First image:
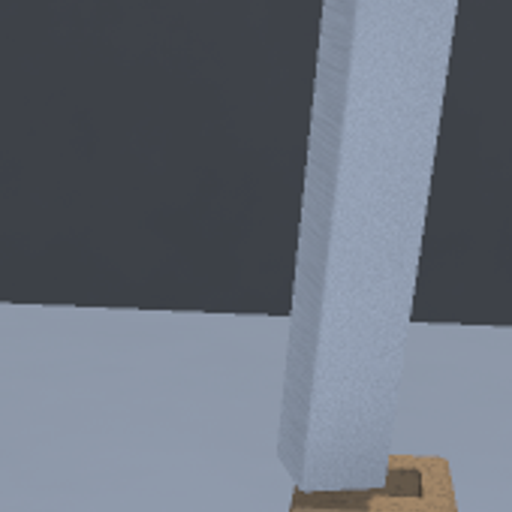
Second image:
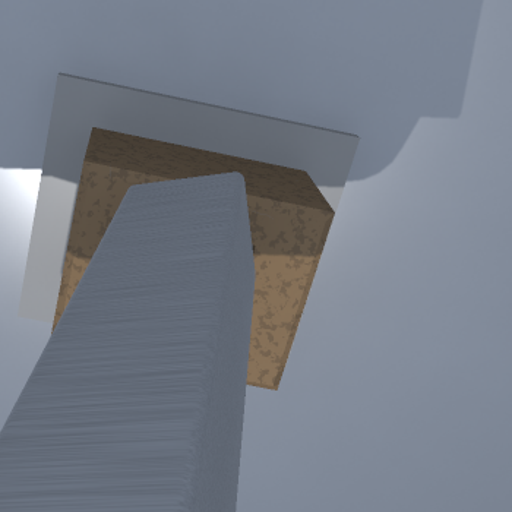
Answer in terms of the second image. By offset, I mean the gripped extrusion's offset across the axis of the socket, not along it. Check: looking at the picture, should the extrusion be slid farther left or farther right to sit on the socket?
Farther left
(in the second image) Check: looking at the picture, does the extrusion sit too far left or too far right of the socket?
Too far right
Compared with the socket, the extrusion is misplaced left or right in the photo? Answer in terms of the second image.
Right
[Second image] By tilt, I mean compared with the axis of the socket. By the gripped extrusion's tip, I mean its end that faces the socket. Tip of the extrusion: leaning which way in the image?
Right
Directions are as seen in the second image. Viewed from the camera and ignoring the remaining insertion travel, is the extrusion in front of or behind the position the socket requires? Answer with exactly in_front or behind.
in_front
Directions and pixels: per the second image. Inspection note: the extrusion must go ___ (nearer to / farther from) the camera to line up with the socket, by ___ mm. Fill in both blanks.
Farther from, 10.6 mm
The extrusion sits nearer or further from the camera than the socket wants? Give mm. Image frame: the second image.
Nearer, 10.6 mm.
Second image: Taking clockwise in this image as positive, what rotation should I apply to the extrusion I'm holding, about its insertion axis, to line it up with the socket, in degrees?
+22°
